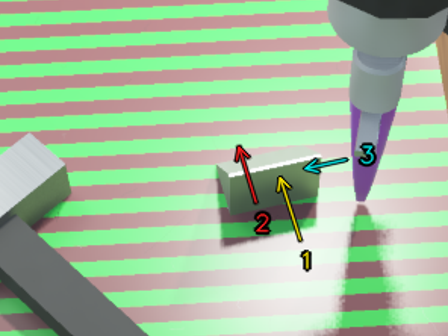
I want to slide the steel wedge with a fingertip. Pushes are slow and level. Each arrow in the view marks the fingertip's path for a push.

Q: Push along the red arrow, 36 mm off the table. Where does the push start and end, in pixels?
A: From (256, 202) to (239, 147)

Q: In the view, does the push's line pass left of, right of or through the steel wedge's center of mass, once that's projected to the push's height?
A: Left of it

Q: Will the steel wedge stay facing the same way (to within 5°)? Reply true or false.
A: false
